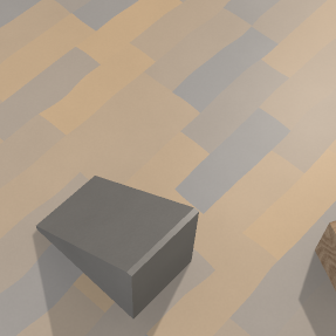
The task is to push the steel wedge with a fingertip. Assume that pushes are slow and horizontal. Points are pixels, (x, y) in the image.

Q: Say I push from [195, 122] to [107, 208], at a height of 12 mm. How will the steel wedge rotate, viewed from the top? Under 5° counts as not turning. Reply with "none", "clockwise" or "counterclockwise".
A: counterclockwise
